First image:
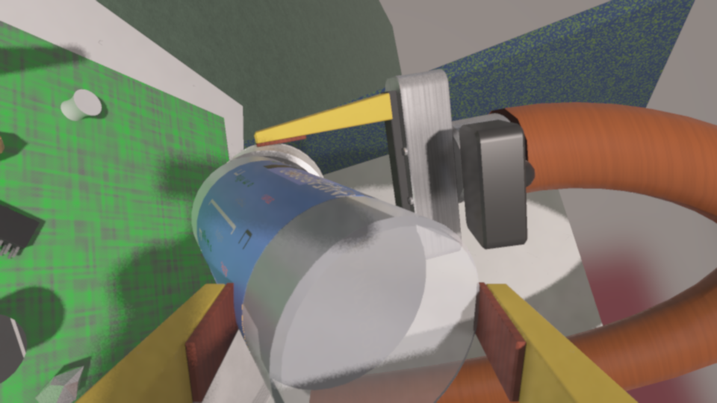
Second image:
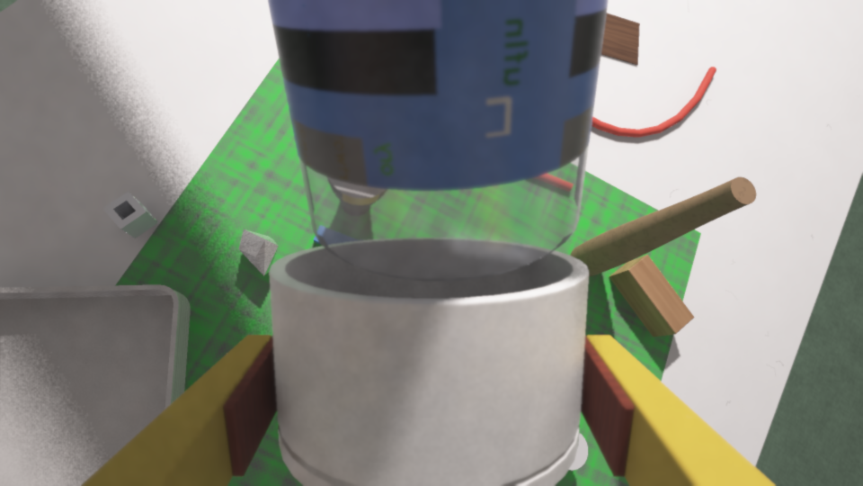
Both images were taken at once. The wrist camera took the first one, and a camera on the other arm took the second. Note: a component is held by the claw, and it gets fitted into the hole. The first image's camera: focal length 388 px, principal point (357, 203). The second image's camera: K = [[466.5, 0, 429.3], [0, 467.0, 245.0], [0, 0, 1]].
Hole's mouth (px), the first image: (269, 213)
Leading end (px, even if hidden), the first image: (254, 214)
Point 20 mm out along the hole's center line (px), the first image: (266, 223)
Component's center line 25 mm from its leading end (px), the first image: (267, 226)
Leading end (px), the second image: (443, 211)
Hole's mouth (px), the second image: (429, 260)
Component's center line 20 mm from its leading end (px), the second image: (441, 133)
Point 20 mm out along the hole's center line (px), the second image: (429, 176)
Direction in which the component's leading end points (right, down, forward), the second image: [0.04, 0.86, 0.51]
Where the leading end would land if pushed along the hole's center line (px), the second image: (443, 255)
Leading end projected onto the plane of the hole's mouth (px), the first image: (256, 209)

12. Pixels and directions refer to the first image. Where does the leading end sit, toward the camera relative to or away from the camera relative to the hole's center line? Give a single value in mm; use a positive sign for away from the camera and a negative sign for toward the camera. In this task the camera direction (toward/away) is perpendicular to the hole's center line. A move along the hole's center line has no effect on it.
0

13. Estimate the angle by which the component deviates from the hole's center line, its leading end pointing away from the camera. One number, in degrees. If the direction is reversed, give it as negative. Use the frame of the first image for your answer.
8.0

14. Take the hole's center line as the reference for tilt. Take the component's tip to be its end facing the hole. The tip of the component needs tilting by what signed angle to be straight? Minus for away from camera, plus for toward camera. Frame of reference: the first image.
+8.0°

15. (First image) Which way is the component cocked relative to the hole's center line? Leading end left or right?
Left

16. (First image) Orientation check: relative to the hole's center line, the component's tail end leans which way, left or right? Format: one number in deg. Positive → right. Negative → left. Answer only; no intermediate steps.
19.6

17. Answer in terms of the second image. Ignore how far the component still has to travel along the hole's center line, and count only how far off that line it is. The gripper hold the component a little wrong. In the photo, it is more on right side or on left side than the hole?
Right side

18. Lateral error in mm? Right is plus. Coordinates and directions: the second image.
4 mm

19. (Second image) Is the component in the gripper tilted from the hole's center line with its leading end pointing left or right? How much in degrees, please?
Right, 2.3 deg

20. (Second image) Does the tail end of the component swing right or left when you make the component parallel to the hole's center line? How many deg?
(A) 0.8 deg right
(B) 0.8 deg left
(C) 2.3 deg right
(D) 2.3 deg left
C
